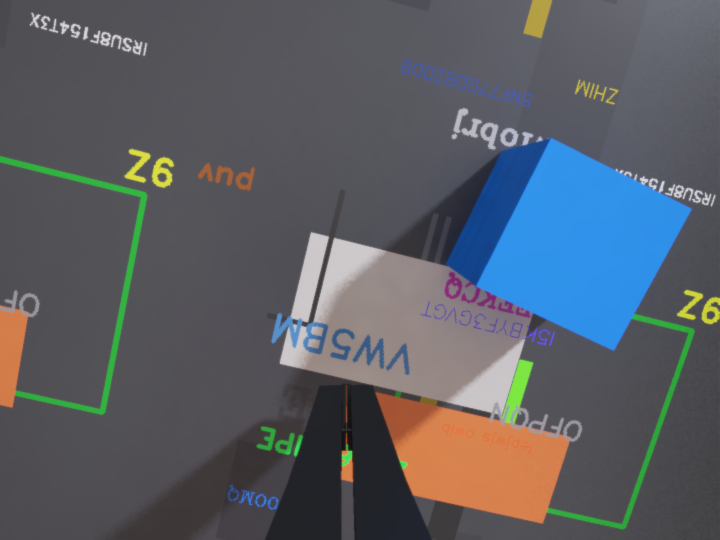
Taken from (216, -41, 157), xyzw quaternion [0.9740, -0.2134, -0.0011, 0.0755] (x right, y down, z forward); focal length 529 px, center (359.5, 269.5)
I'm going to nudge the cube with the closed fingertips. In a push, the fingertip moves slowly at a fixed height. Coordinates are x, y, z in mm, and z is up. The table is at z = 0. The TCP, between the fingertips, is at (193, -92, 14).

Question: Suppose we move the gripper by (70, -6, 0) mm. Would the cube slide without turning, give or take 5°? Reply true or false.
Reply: false
